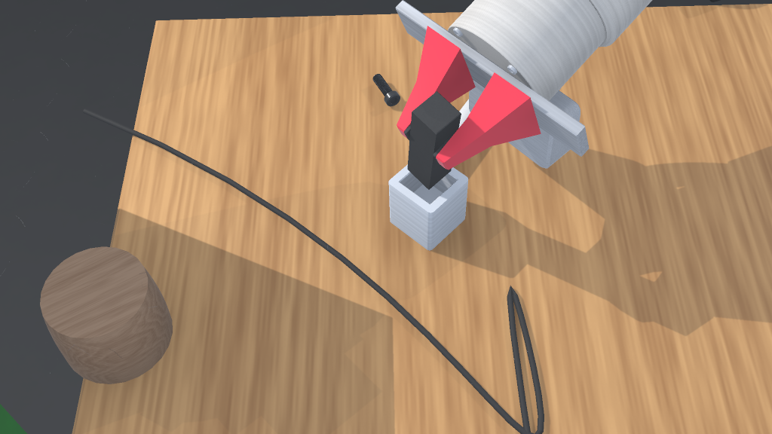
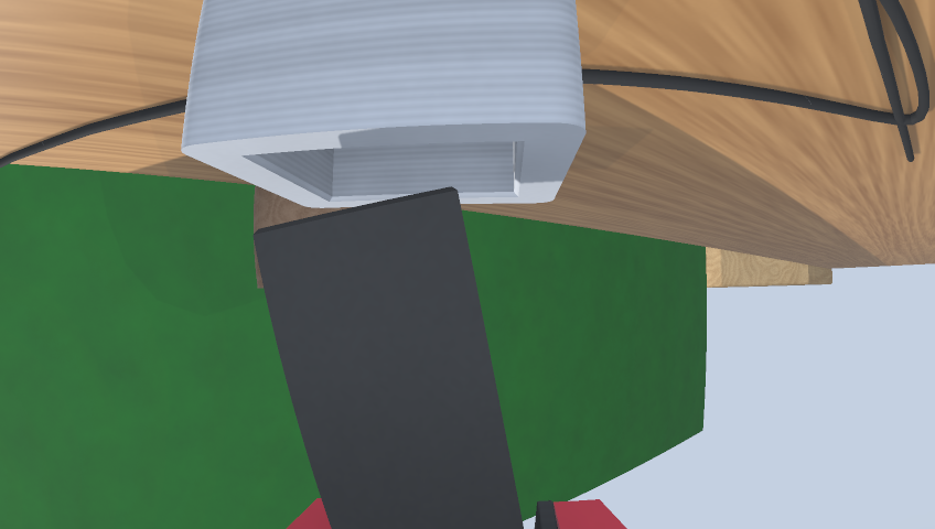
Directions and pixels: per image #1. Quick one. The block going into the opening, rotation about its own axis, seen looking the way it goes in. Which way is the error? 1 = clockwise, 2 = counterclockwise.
1
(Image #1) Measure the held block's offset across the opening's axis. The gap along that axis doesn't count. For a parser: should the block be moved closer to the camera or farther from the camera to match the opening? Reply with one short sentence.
It should be moved closer to the camera.
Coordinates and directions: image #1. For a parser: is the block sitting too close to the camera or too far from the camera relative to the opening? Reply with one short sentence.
It is too far from the camera.
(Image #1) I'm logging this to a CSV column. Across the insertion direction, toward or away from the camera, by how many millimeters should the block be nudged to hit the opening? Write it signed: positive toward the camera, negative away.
3.8
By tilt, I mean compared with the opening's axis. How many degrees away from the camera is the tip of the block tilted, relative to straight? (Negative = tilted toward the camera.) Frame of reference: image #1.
13.0°
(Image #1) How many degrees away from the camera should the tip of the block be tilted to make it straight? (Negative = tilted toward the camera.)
-13.0°
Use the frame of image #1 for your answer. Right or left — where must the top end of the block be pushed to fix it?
It must be pushed to the left.
